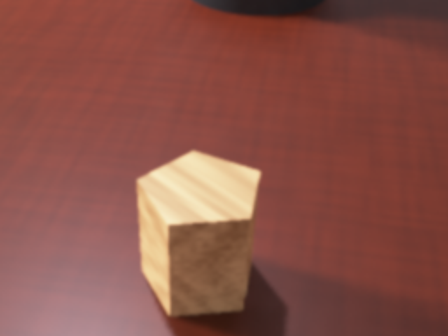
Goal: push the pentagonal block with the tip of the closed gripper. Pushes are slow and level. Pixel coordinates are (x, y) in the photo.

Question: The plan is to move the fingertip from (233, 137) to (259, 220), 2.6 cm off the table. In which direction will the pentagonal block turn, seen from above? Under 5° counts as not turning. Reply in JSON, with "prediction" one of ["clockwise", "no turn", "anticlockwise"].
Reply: {"prediction": "clockwise"}
